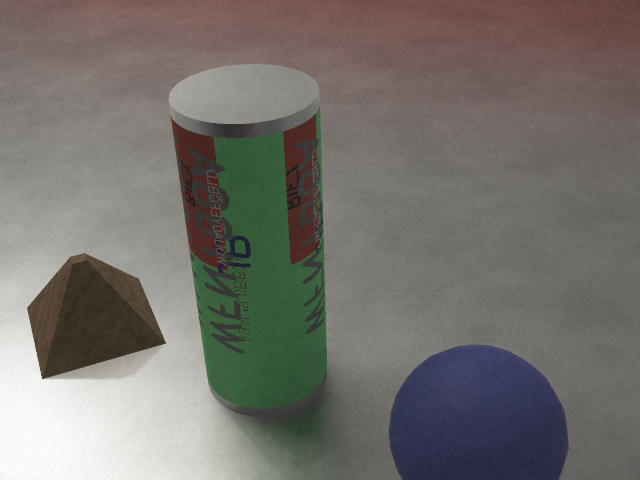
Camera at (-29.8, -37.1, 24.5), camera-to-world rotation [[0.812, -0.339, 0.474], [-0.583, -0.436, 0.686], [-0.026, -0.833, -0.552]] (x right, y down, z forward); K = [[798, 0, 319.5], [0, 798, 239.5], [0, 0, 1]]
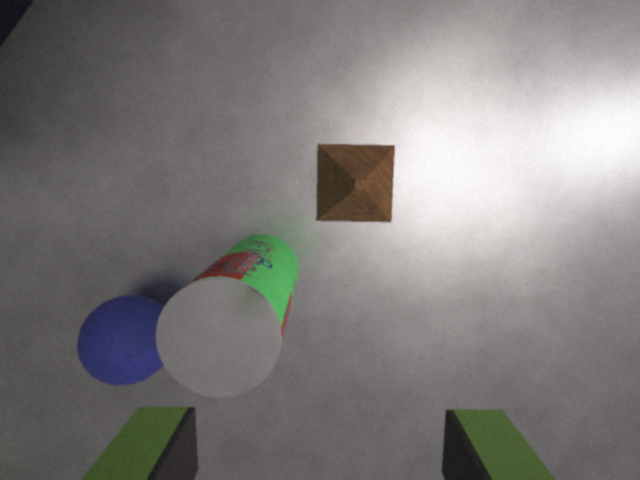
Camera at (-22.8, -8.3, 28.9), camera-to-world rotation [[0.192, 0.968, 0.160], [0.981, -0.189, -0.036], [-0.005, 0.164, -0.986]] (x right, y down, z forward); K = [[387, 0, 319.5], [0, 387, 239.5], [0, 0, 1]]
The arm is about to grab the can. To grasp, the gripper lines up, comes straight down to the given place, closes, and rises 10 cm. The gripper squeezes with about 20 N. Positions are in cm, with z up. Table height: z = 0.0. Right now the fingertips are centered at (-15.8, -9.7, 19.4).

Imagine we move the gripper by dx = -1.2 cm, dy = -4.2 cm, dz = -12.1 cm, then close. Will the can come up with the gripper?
Yes.

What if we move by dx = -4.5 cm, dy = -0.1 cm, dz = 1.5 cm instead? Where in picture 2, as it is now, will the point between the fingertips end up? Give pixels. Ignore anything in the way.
(274, 301)

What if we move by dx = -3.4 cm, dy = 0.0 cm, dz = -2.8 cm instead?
(301, 292)

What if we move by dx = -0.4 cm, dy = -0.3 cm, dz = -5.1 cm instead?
(311, 346)

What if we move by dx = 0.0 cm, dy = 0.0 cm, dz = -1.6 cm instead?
(320, 405)

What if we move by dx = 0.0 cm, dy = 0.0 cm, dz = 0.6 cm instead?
(319, 454)

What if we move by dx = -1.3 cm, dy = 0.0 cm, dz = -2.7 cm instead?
(313, 352)

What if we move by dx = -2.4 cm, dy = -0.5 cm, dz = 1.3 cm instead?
(276, 387)
